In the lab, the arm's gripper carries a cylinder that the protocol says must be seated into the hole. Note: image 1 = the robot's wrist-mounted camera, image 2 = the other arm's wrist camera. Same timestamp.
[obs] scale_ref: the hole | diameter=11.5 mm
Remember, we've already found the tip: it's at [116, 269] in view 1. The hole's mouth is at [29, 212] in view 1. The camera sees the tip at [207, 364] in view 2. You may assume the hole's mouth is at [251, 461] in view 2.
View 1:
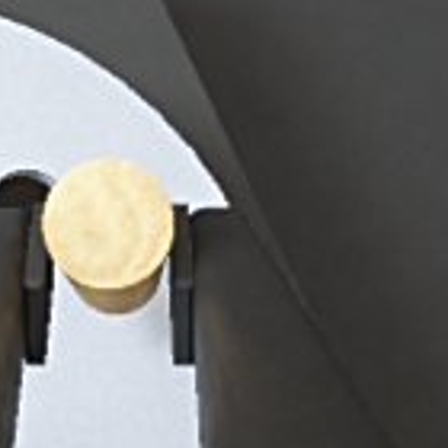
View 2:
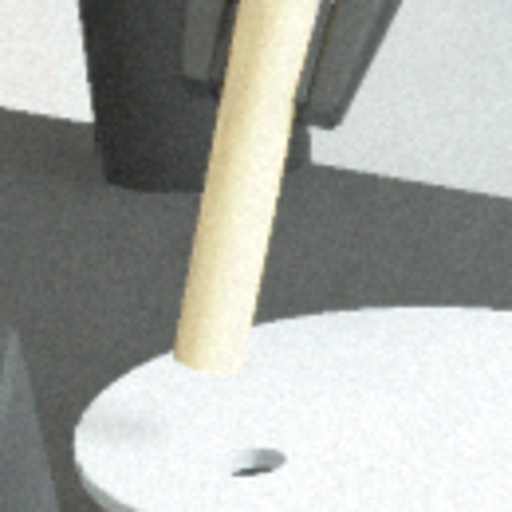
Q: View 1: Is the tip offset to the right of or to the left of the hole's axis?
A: Right

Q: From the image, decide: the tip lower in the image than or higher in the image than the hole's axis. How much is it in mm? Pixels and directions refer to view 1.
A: Lower, 10 mm

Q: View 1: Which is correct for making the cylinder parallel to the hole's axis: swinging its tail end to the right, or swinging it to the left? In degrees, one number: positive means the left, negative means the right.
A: -15.5

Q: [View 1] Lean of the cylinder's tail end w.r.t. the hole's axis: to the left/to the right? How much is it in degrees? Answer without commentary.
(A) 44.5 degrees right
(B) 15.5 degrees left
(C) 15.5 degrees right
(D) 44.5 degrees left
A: B

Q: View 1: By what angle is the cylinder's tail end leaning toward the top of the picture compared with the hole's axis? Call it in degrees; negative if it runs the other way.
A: -9.3
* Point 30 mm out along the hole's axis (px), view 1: [86, 145]
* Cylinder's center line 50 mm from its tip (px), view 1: [109, 232]
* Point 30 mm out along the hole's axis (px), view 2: [230, 275]
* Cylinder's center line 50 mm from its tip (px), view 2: [270, 39]
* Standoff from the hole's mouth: 12 mm
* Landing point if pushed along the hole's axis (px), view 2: [216, 437]
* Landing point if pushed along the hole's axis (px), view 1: [90, 290]
